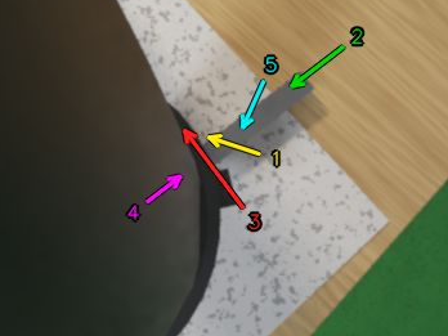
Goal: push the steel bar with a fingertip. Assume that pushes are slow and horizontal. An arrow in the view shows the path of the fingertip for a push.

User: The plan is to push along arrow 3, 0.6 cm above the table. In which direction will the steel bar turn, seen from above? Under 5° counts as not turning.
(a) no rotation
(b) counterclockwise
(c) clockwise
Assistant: c
